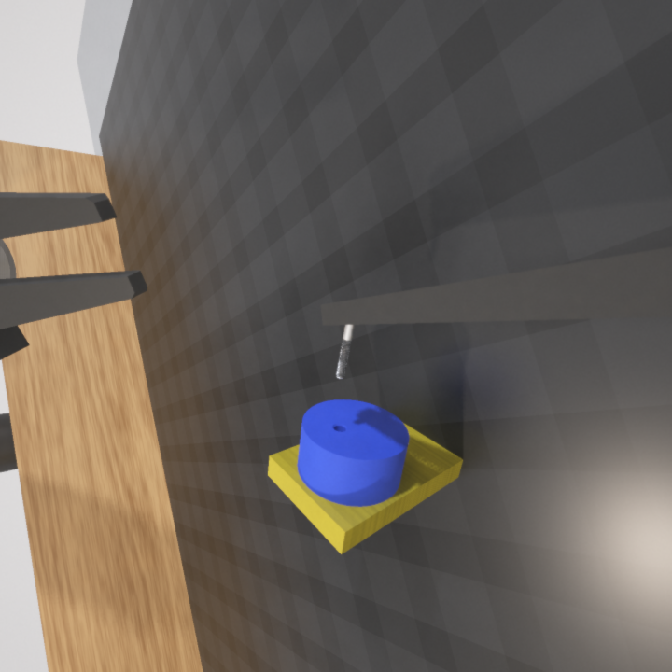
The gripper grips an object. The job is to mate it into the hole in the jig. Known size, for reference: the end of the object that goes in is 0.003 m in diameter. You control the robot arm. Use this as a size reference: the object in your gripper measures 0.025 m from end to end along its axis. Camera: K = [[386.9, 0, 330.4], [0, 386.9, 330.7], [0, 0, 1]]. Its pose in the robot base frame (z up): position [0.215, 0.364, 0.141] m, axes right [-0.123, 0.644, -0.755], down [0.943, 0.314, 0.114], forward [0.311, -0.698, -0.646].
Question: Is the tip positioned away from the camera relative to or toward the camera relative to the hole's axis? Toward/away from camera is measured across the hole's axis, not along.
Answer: Toward
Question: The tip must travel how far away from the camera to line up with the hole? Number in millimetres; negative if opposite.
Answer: 2.1
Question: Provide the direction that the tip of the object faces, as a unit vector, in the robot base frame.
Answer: [1.00, 0.00, 0.06]
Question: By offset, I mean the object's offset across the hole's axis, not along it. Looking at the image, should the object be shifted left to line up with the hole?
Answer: No
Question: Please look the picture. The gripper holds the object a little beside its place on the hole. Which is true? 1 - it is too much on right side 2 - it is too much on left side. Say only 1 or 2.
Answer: 2
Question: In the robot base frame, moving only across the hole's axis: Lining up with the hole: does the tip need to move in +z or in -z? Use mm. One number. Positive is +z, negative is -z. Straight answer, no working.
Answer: -3.3
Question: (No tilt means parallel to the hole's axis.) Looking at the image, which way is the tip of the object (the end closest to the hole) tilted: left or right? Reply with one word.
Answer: left
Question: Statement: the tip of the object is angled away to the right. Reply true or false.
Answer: false
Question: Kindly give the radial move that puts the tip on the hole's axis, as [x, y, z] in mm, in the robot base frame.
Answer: [0.0, 0.3, -3.3]
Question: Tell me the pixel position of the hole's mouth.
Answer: (339, 427)
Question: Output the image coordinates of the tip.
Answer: (340, 377)
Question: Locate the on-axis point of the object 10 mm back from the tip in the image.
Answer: (345, 349)
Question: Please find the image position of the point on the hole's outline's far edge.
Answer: (340, 424)
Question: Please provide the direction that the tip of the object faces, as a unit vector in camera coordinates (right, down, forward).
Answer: [-0.17, 0.95, 0.27]
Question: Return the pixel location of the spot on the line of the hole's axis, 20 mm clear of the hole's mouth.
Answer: (347, 377)
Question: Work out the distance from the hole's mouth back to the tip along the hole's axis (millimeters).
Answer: 20.7
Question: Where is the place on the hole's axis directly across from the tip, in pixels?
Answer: (347, 375)
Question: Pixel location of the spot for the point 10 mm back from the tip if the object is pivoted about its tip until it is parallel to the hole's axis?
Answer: (344, 349)
